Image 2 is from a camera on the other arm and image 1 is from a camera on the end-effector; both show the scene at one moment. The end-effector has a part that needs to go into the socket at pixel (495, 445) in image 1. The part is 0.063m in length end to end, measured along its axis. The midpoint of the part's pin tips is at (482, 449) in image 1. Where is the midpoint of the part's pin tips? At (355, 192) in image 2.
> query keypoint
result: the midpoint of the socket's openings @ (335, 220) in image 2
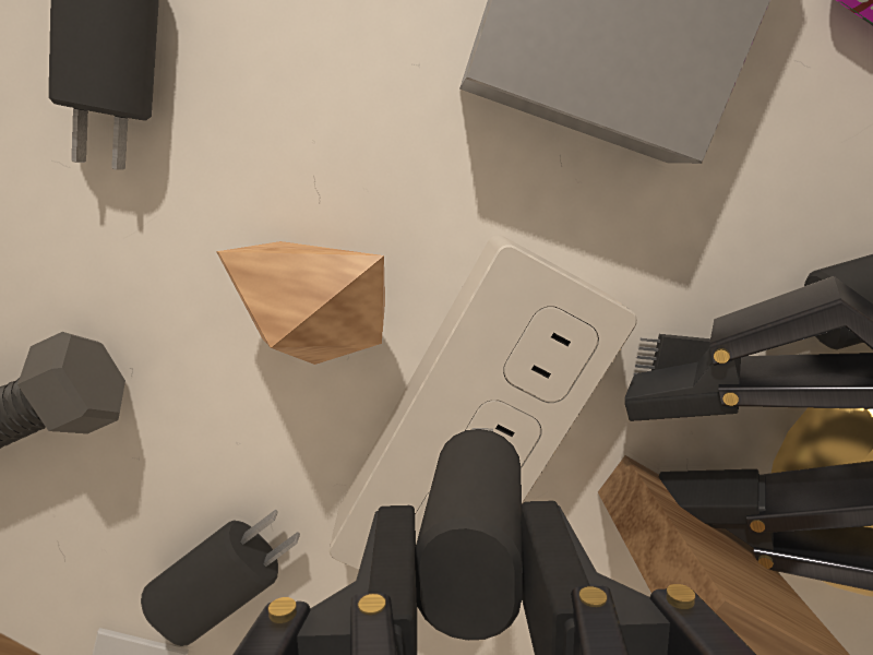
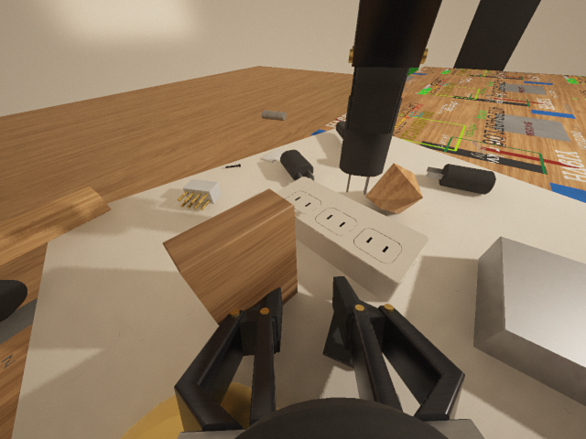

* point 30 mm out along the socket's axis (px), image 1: (507, 490)
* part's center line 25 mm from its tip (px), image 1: (477, 491)
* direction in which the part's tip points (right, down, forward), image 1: [0.12, -0.26, 0.96]
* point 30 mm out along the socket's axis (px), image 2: (340, 190)
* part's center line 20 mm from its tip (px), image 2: (361, 166)
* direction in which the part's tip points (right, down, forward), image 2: [-0.02, 0.82, 0.57]
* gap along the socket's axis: 25.4 mm
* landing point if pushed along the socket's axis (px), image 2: (350, 217)
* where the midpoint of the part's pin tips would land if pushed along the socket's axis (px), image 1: (475, 415)
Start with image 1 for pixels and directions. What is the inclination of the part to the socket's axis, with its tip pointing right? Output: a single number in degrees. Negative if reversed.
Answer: 8.3
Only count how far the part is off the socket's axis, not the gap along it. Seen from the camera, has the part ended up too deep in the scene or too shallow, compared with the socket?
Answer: Too shallow
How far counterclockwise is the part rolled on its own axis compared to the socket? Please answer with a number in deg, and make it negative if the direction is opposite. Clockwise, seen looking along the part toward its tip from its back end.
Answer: 29.6
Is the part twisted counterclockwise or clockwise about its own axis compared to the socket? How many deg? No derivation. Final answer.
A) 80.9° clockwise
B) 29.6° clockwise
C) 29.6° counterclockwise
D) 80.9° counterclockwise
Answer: C
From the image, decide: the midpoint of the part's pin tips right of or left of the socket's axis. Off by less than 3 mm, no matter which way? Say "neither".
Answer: left
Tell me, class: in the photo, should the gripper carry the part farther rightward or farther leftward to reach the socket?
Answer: It should carry it farther rightward.
